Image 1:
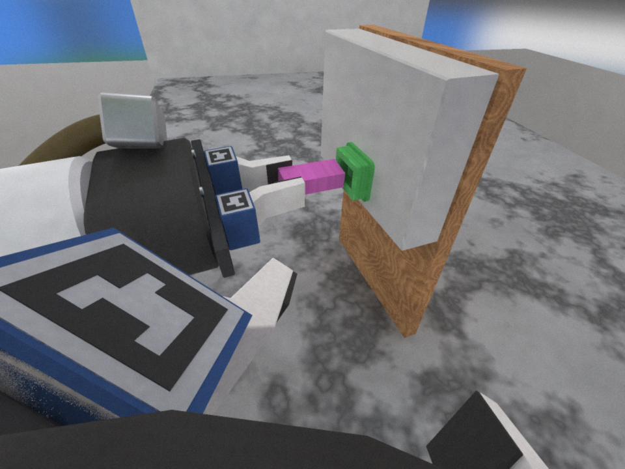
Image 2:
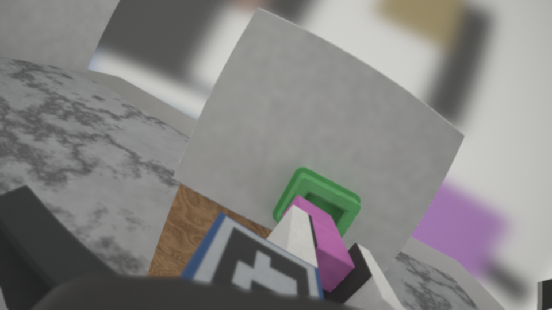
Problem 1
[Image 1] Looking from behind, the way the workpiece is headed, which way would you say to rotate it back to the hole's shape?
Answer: Counterclockwise.
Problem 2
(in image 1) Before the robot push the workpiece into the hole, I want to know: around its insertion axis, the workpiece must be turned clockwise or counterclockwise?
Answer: Counterclockwise
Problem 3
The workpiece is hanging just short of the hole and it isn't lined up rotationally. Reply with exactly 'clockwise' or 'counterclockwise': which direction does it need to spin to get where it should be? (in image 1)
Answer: counterclockwise
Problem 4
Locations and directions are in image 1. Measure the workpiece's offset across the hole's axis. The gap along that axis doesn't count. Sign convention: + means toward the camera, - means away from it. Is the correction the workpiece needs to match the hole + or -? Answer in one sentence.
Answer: The correction is +.
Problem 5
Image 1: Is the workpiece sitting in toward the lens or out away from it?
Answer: out
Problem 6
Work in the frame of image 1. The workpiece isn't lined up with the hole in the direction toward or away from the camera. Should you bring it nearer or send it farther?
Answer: Nearer
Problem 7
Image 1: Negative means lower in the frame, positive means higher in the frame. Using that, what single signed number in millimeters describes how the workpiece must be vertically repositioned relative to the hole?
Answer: -1 mm
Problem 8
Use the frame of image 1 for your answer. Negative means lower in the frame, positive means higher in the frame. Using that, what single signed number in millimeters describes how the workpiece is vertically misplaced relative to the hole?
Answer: +1 mm
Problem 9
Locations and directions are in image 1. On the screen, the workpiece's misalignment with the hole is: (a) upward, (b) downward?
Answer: (a) upward
